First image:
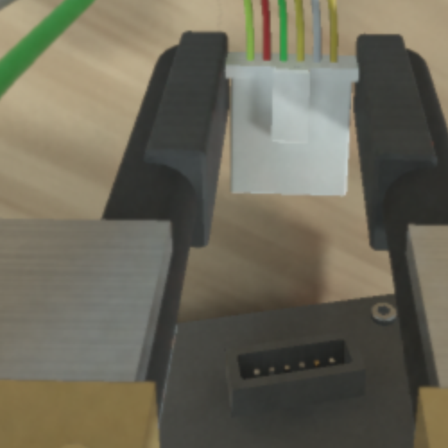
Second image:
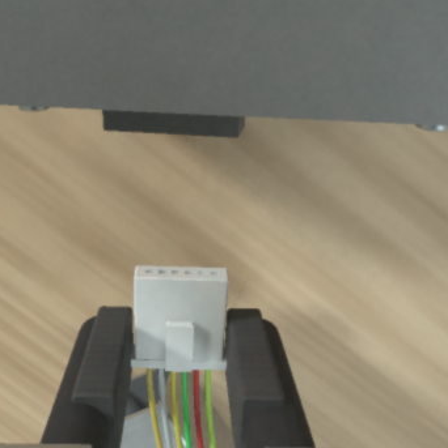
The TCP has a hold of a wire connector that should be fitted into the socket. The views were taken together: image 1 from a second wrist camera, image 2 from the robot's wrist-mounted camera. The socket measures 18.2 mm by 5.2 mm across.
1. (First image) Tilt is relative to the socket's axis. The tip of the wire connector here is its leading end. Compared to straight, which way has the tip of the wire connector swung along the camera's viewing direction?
Toward the camera
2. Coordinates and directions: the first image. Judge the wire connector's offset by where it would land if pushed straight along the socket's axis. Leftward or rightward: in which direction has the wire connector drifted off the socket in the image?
Leftward
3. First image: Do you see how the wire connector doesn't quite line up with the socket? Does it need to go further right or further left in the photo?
It needs to go further right.
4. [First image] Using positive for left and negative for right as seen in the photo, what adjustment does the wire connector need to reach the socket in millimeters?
-1.3 mm
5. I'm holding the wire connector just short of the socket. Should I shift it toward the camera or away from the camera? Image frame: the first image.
I should shift it toward the camera.
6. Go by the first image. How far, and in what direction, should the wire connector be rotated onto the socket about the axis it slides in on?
12 degrees counterclockwise
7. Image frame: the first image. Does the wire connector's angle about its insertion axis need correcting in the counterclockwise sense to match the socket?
Yes.
